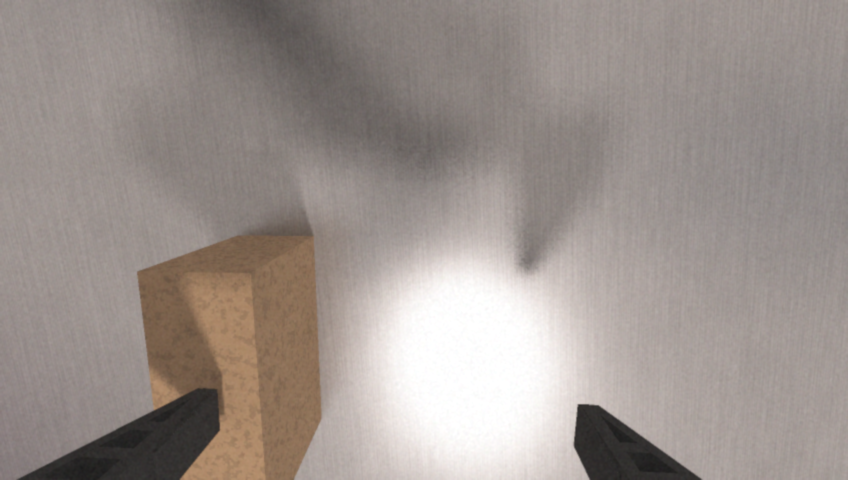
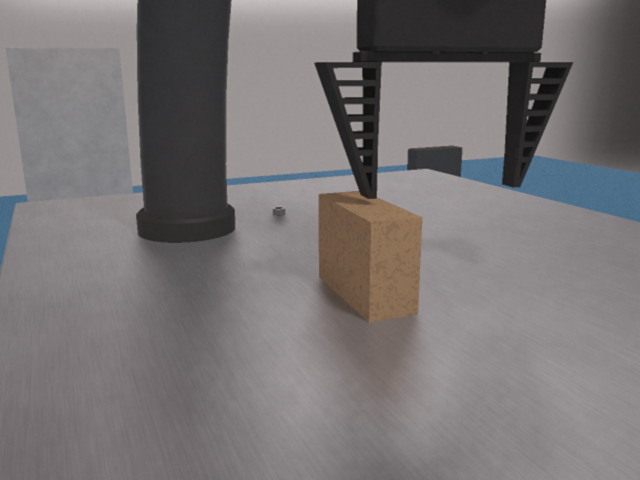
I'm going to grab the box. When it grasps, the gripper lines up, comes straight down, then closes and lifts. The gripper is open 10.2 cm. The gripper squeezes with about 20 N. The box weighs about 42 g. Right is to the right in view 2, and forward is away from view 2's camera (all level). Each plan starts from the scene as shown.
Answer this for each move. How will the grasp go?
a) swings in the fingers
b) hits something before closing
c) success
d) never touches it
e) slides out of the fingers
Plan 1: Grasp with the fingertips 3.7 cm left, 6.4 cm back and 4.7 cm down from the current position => c
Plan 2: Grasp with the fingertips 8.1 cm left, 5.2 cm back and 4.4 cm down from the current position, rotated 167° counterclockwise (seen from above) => b
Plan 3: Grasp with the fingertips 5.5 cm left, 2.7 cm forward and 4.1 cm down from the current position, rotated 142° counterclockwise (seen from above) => e
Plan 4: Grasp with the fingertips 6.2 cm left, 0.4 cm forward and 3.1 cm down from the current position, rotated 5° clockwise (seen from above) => c
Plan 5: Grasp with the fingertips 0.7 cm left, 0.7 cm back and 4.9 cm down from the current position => b
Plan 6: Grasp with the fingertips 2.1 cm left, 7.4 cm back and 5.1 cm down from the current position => d
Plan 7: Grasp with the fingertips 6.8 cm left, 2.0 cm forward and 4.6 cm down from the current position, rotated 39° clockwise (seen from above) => e
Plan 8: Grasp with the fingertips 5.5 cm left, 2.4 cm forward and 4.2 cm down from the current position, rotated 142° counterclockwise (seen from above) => e
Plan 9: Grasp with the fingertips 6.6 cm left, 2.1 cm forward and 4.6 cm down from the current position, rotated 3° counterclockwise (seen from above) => c
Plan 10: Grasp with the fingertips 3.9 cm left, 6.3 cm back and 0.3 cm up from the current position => d
